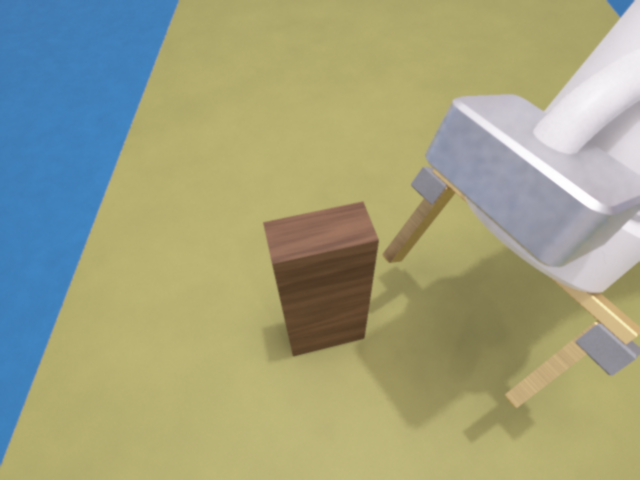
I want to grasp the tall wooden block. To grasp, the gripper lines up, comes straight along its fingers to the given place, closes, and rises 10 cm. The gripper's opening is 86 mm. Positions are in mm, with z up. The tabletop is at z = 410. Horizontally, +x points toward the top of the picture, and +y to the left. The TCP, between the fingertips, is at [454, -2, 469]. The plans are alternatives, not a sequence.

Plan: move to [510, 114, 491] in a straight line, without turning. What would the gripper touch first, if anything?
The tall wooden block

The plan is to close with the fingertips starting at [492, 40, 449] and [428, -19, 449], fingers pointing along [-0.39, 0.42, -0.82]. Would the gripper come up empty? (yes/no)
yes

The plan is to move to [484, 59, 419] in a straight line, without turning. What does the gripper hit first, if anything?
The tall wooden block

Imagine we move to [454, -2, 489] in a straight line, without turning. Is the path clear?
Yes

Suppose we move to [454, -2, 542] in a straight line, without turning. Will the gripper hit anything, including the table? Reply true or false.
false
